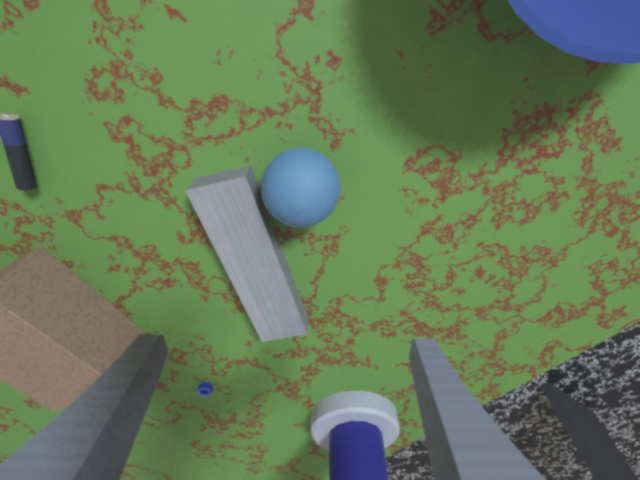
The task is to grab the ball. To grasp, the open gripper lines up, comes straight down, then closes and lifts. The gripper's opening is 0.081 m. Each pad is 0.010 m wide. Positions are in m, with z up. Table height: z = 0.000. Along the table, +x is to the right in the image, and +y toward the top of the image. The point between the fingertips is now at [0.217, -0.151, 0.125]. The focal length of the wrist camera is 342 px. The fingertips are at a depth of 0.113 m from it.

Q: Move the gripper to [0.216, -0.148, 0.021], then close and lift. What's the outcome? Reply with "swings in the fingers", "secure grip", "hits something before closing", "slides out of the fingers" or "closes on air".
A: secure grip

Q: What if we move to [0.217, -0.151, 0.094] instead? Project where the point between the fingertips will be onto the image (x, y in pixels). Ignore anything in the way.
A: [294, 283]
